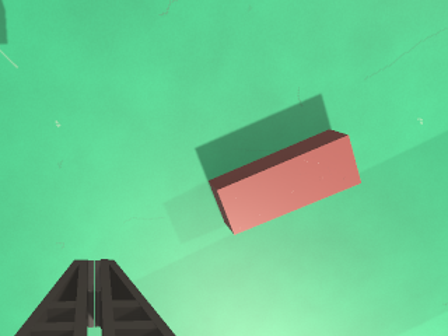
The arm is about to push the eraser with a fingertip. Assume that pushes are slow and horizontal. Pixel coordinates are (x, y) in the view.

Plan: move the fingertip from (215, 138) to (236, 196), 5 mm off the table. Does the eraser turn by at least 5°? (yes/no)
yes
